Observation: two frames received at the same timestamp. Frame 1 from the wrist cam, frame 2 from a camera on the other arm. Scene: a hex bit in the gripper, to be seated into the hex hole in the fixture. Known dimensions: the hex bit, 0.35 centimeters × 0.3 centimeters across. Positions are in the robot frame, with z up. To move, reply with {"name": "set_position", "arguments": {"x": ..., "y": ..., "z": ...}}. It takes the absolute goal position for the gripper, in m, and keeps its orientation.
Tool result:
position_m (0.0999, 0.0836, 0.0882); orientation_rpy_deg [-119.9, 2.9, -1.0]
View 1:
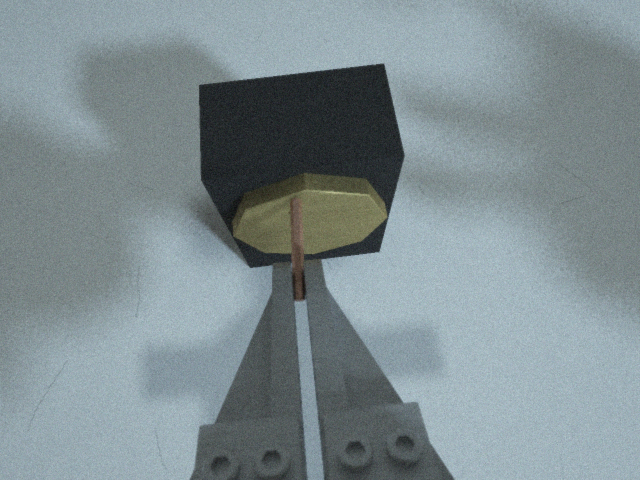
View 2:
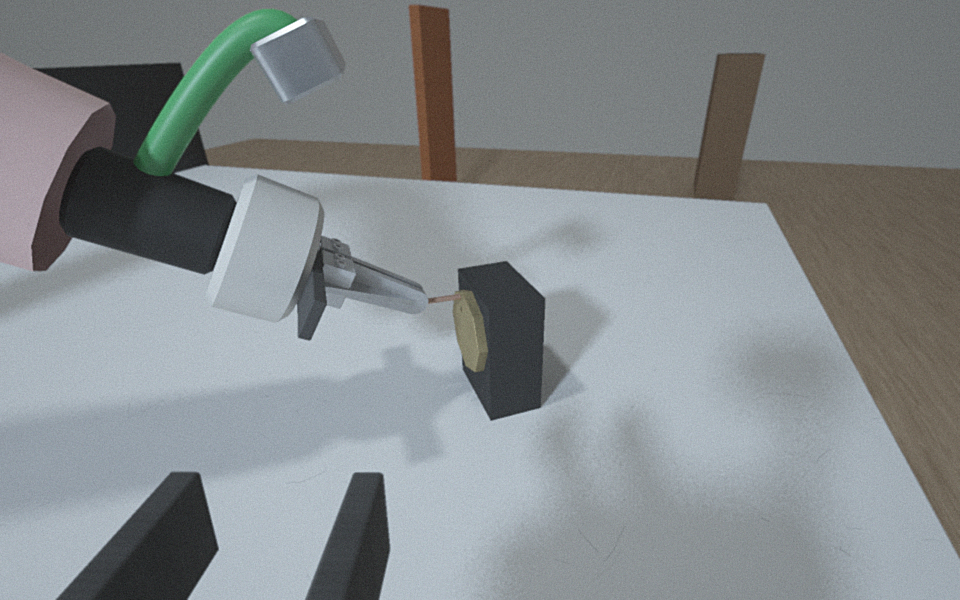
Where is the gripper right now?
(0.0999, 0.0836, 0.0882)
